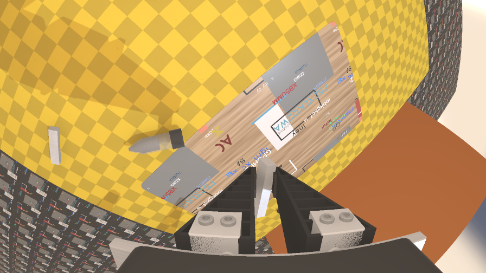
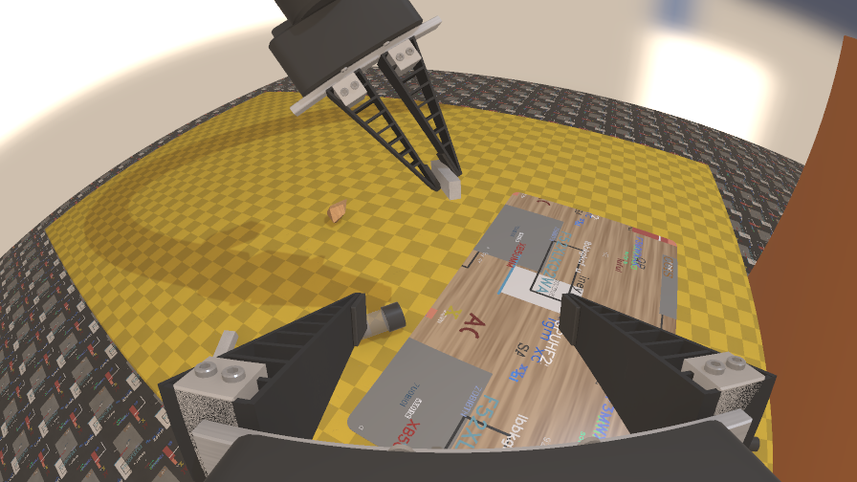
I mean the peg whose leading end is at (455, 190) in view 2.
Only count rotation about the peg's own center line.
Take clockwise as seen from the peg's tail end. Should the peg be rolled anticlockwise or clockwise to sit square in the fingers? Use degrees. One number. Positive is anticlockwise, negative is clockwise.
-26

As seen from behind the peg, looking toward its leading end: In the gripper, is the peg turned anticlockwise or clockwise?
Anticlockwise

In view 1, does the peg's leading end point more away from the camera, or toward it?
Away
